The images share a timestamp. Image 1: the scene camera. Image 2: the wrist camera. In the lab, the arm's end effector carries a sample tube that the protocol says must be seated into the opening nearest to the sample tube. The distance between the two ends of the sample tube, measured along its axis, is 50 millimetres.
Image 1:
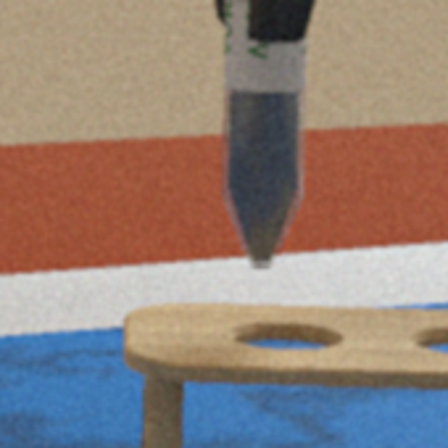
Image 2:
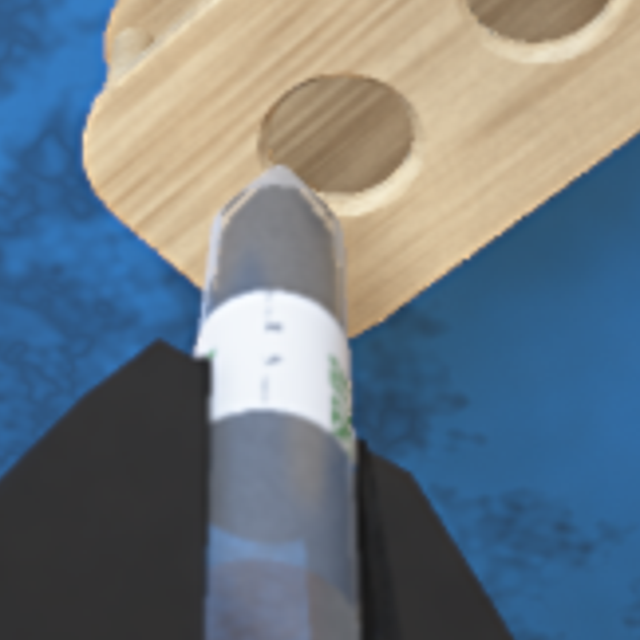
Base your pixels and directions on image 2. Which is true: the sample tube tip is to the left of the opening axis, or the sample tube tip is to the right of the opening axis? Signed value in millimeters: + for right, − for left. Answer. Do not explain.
-6.0

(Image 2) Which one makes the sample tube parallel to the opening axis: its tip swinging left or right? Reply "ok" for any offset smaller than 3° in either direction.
ok

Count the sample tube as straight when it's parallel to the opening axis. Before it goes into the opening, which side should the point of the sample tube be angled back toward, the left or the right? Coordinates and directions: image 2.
It should be angled back toward the left.

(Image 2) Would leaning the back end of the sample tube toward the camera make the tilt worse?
Yes

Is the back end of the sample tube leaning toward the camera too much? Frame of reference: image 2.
Yes

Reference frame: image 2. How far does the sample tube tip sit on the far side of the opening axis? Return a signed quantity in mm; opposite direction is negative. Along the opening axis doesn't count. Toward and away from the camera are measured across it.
-2.0

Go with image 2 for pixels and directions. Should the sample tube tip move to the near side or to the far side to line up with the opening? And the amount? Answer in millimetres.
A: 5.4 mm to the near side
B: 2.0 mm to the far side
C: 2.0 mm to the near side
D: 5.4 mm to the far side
B
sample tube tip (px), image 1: (261, 267)
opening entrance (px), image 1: (285, 335)
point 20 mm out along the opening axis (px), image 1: (289, 191)
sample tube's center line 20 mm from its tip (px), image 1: (264, 123)
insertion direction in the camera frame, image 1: [-0.03, 1.00, 0.08]
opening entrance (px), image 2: (341, 146)
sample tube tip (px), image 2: (279, 179)
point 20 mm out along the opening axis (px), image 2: (354, 273)
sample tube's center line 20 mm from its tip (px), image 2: (274, 314)
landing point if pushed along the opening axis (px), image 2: (278, 131)
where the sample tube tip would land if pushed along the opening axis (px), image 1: (259, 326)

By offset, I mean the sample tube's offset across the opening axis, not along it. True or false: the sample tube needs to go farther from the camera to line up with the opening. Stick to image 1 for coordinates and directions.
False

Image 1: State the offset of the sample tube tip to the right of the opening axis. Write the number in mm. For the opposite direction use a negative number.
-3.6

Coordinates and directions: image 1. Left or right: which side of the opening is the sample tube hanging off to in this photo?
left
